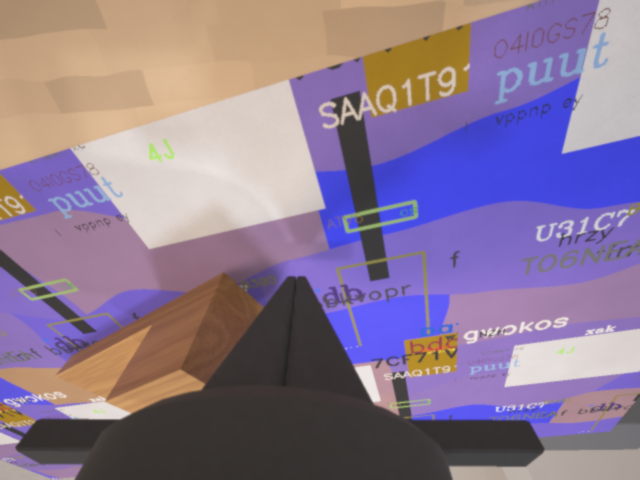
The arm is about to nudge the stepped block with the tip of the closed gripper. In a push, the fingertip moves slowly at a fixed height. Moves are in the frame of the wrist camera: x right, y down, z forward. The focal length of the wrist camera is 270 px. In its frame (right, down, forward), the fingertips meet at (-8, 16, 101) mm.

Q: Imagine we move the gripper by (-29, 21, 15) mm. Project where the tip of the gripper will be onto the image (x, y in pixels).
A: (232, 326)

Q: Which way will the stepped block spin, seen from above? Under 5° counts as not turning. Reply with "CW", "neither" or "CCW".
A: neither

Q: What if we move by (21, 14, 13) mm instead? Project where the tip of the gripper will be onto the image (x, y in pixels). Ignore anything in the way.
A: (350, 312)

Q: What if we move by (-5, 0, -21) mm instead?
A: (274, 294)
